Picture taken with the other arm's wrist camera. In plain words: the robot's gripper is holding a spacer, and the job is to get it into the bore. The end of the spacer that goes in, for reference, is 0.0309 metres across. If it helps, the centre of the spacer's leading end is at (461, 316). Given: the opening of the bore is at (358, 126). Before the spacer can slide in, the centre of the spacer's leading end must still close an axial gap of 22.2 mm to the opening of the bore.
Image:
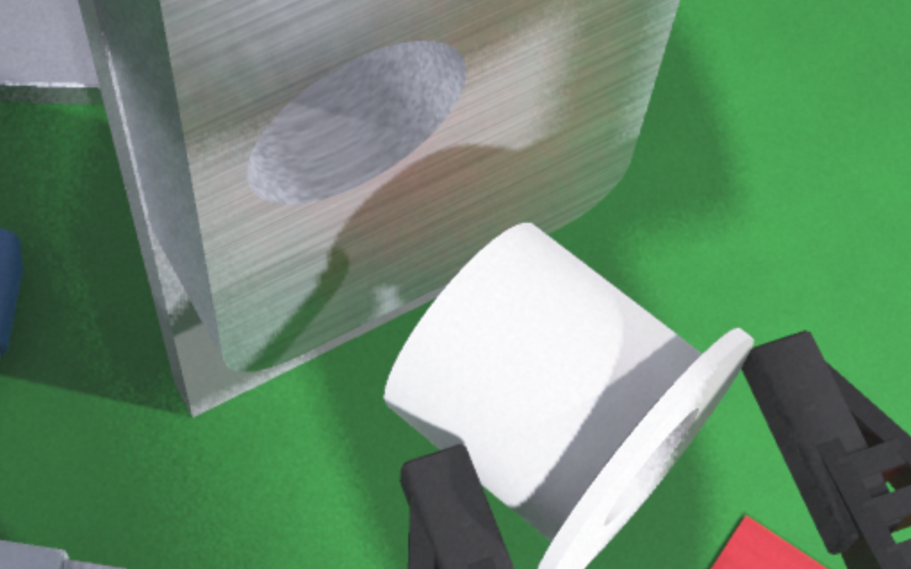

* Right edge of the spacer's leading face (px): (535, 228)
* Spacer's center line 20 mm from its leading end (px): (579, 410)
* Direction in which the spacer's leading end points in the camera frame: [-0.75, -0.60, 0.29]
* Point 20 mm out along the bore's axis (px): (435, 250)
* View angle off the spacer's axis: 76 deg
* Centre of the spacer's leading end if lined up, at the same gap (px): (444, 264)
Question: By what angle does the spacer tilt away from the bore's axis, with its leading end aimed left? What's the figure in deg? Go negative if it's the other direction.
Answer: 19
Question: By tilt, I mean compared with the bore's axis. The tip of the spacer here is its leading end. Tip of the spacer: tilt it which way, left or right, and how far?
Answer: 19° to the right
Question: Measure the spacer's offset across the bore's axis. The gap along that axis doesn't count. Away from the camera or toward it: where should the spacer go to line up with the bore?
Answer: Toward it
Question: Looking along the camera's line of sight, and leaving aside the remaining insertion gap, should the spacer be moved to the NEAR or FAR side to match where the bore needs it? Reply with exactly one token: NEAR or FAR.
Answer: NEAR
